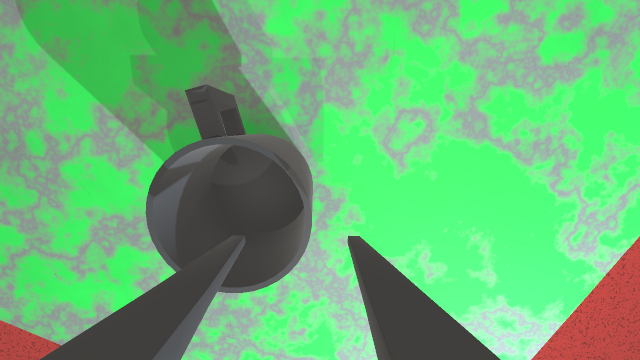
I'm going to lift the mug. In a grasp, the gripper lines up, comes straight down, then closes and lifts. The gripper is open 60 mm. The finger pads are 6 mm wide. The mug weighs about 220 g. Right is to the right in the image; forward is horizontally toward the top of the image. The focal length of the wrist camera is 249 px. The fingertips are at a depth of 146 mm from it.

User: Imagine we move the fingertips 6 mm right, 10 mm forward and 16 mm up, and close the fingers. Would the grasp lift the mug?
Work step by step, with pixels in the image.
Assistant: Open fingertips: [247, 234] and [363, 234]
Their height above the table: 85 mm
Way in: clear.
Between the pads: nothing. They close 5 mm short of it.
Answer: No.

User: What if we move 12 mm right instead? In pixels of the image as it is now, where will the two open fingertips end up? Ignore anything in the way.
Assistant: [265, 238] and [367, 239]

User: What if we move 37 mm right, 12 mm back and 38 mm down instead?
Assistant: [310, 232] and [390, 232]

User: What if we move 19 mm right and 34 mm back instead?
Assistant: [279, 290] and [376, 290]

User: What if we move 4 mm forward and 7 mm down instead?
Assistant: [248, 228] and [346, 228]

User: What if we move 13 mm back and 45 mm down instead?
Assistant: [262, 229] and [339, 229]

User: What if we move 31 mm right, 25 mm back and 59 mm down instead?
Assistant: [303, 235] and [374, 236]
